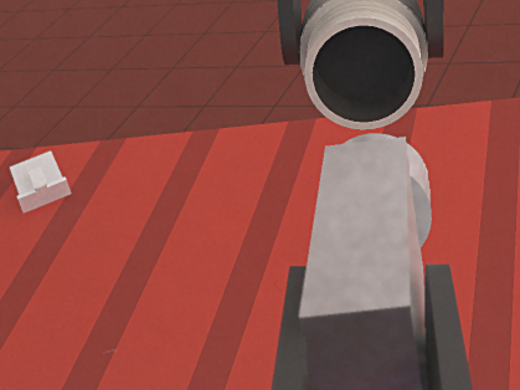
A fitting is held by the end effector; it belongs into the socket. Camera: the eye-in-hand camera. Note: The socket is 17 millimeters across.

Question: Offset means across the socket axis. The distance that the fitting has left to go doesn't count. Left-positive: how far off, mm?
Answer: -1.5 mm
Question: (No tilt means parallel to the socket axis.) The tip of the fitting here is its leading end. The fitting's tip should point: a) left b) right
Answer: a
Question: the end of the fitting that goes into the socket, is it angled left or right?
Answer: right
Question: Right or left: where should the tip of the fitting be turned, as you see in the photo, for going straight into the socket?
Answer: left
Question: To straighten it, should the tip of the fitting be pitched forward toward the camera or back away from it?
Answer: The tip should be pitched forward toward the camera.
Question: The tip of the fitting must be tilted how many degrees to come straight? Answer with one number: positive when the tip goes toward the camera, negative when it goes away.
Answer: +2°
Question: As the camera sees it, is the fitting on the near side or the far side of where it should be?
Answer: the far side
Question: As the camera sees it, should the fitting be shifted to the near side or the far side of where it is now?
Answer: the near side
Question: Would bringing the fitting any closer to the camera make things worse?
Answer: No
